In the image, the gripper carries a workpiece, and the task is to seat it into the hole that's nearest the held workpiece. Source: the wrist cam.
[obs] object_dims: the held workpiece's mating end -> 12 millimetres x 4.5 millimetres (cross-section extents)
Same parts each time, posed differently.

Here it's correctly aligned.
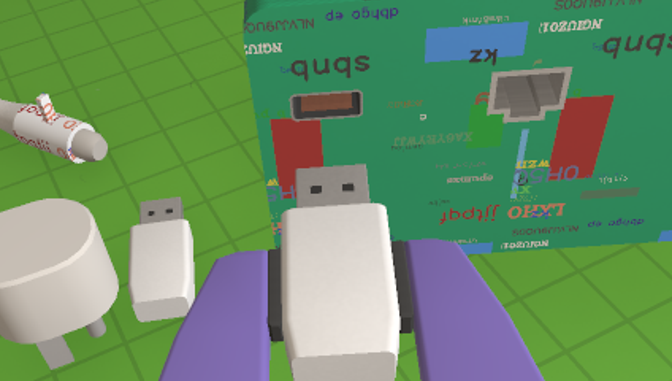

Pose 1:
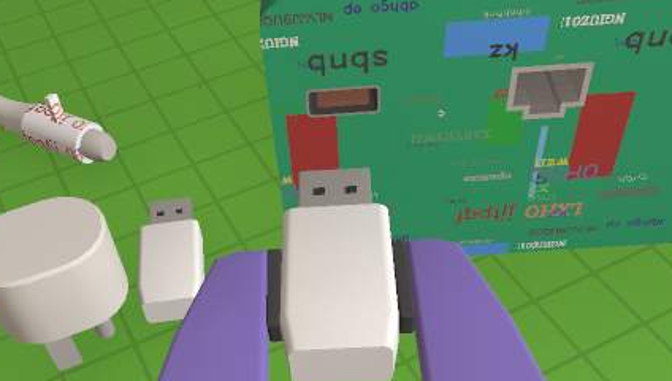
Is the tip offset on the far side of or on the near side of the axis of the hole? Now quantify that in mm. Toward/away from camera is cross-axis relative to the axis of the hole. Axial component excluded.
far side, 2.8 mm
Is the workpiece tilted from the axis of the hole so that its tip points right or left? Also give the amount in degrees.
right, 1°
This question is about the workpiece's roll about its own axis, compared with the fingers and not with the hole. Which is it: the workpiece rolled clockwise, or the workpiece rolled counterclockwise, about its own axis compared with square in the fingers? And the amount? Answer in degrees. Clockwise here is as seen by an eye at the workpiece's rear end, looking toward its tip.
0°
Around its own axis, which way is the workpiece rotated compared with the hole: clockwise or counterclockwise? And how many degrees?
0°
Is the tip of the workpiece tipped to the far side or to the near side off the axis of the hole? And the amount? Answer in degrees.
far side, 2°
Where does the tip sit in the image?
x=334, y=178

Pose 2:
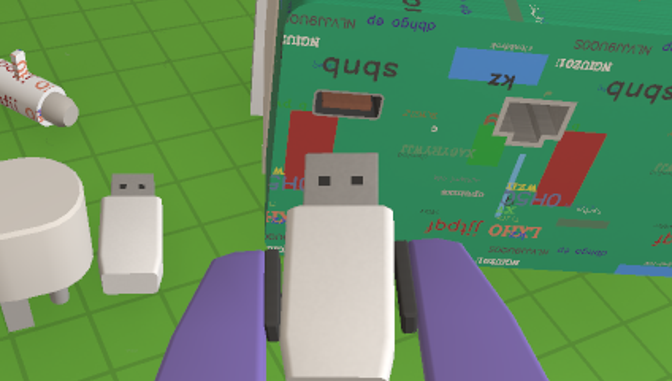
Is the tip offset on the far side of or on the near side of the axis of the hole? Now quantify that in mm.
near side, 7.4 mm
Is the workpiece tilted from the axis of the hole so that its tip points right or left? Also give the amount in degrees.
right, 5°
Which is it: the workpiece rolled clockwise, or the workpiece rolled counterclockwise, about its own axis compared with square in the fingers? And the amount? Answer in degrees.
0°
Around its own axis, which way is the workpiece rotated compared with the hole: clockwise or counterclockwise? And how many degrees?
counterclockwise, 10°
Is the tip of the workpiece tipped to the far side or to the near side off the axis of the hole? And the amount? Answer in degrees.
near side, 12°
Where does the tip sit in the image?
x=342, y=160

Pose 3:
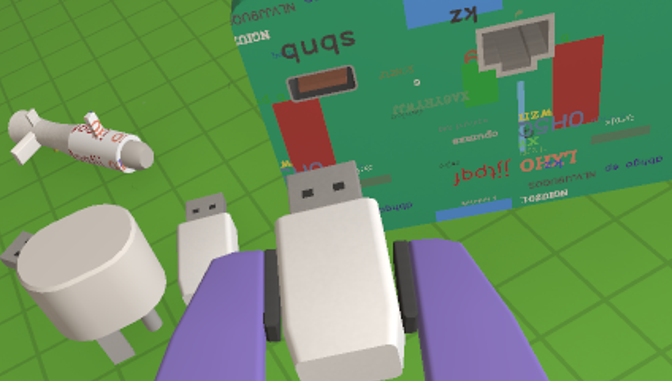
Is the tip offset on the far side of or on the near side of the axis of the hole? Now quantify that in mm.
near side, 1.8 mm
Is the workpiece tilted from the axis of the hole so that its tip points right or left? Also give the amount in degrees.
left, 3°
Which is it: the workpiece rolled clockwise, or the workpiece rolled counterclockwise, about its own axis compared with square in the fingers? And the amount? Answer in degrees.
counterclockwise, 9°
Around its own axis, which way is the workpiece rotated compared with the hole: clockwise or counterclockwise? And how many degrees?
0°
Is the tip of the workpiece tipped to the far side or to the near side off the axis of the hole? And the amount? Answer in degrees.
far side, 1°
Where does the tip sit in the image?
x=322, y=176

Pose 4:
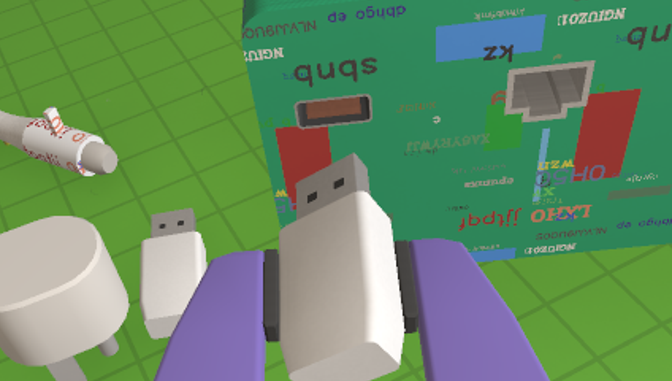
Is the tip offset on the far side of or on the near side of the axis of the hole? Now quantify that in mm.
far side, 4.1 mm
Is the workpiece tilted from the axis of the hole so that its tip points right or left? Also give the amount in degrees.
0°
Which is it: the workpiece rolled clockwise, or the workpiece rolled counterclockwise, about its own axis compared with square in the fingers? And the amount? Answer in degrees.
counterclockwise, 30°
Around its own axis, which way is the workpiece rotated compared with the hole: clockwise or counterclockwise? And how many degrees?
counterclockwise, 28°
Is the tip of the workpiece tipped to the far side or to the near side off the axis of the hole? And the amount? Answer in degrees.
0°
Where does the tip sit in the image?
x=331, y=175

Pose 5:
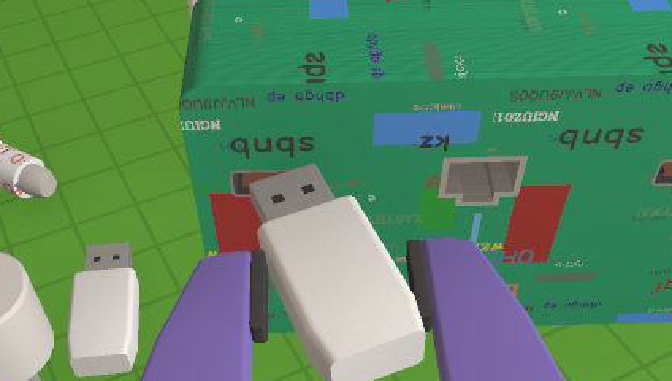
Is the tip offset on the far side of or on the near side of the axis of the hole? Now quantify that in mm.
near side, 3.2 mm
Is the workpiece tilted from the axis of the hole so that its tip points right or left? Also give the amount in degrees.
left, 20°
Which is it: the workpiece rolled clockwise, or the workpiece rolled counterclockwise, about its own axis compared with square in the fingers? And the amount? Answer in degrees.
0°
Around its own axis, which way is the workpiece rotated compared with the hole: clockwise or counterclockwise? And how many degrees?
counterclockwise, 3°
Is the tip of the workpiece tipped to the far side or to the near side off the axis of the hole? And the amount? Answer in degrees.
far side, 2°
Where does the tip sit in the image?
x=282, y=182

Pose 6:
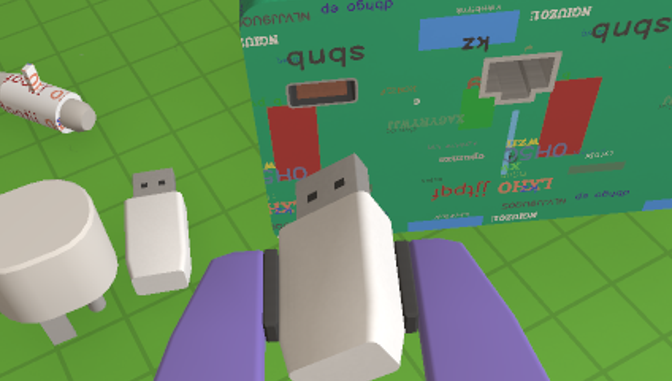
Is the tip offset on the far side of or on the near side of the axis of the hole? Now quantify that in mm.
near side, 2.1 mm
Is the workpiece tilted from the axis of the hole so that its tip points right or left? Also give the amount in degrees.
right, 2°
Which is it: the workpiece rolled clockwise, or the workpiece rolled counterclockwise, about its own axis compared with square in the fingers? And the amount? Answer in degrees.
counterclockwise, 29°
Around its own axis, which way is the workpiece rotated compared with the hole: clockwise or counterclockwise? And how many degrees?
counterclockwise, 29°
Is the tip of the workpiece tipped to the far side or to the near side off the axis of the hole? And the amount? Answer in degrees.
far side, 5°
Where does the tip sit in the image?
x=331, y=175

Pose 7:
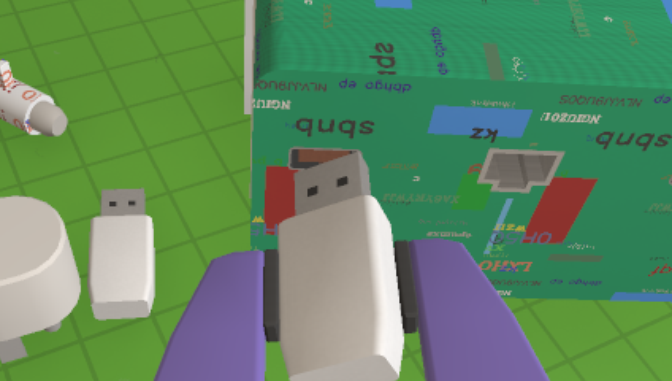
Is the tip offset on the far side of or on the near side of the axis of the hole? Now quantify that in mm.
near side, 9.1 mm
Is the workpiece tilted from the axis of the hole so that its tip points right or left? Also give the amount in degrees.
left, 1°
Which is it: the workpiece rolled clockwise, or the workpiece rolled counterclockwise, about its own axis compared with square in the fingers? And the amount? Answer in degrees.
counterclockwise, 20°
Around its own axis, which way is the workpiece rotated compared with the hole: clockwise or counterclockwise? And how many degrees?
counterclockwise, 28°
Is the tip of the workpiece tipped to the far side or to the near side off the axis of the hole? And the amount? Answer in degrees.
far side, 1°
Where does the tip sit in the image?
x=331, y=169
